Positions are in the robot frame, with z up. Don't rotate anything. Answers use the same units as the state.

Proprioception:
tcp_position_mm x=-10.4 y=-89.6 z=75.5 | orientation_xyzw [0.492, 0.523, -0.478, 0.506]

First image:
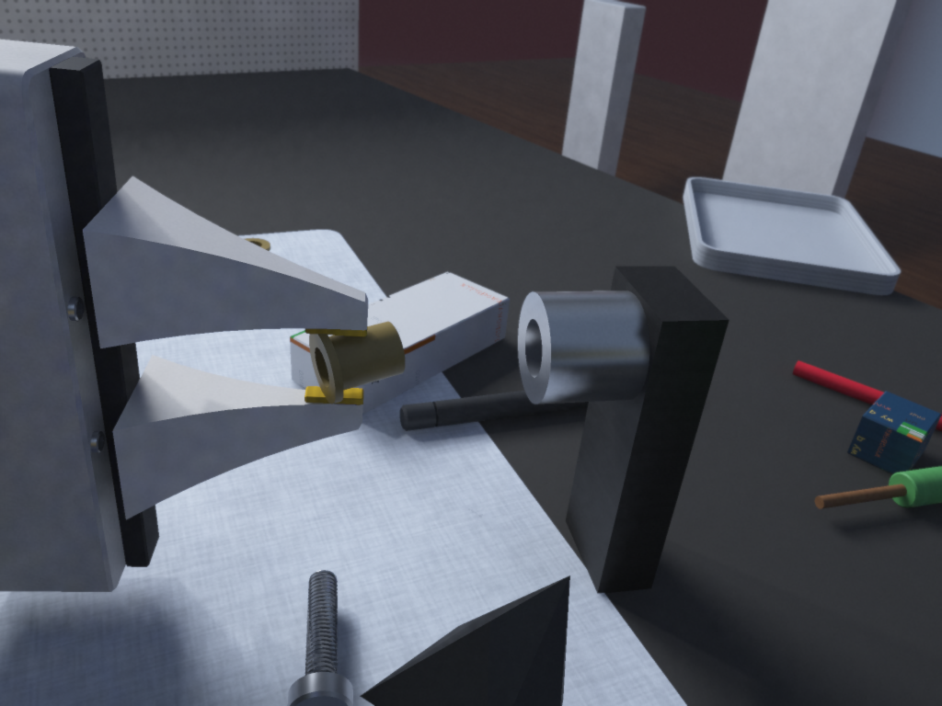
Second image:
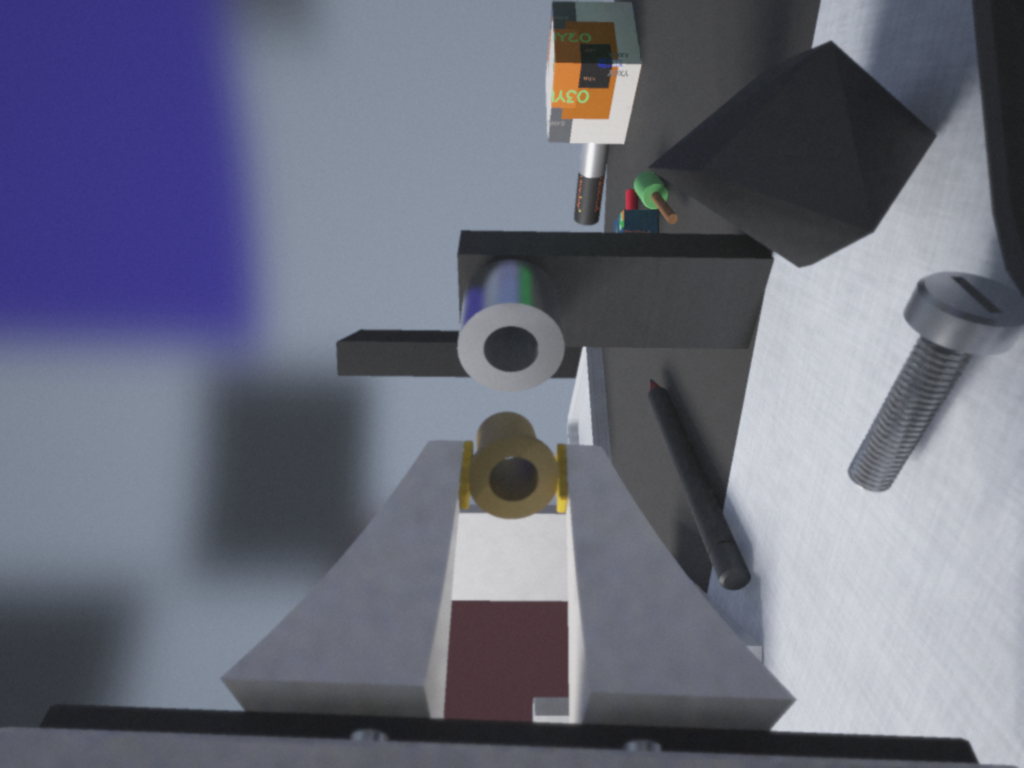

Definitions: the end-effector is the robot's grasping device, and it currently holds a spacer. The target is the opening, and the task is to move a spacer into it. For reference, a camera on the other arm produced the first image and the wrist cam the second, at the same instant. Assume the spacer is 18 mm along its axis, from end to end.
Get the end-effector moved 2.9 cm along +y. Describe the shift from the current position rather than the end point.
x=0.0 y=29.0 z=0.0
